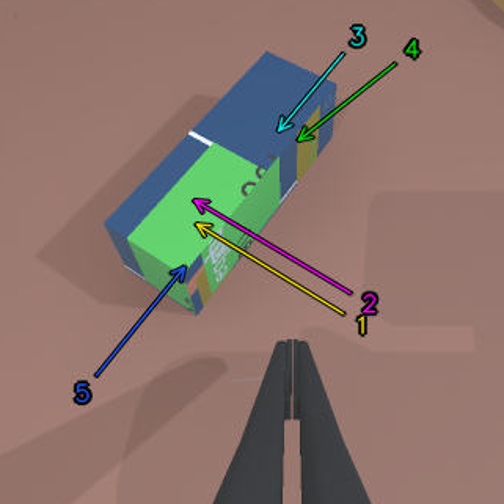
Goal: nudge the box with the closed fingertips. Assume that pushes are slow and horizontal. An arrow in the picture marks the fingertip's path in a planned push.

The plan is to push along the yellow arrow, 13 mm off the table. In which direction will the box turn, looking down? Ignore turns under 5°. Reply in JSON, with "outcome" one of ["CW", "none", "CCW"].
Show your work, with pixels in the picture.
The push goes from (343, 313) to (197, 224).
In the picture, it goes mostly left.
The center of mass is at (234, 174).
The push's line passes below the center of mass.
Pushing left, below the center of mass, turns it clockwise.
Answer: {"outcome": "CW"}
